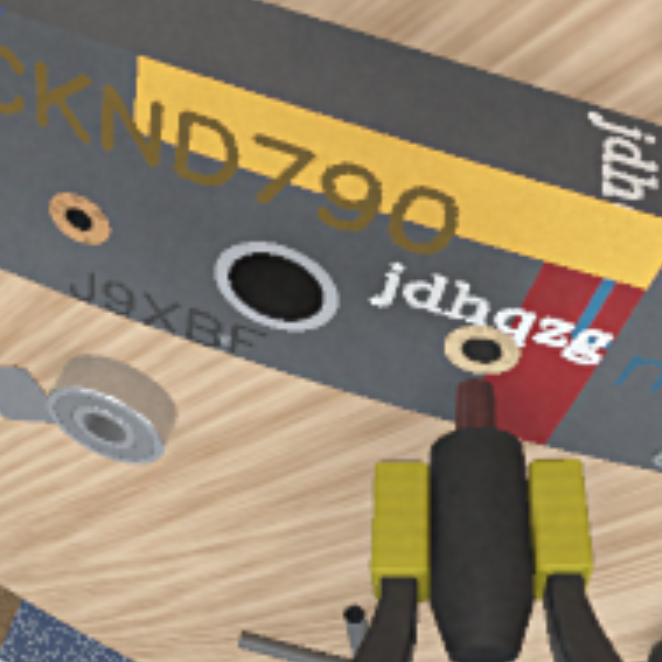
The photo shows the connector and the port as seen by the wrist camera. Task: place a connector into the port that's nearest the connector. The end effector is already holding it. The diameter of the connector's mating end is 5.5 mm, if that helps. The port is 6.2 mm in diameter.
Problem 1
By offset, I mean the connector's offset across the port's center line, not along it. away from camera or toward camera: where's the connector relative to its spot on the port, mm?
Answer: toward camera, 2.8 mm
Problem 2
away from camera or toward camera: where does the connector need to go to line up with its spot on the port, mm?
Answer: away from camera, 2.8 mm
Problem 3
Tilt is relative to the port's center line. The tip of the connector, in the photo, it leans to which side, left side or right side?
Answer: left
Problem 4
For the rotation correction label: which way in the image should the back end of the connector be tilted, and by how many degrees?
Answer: Left, 9.2°
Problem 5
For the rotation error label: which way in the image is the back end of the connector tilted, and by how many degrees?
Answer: Right, 9.2°
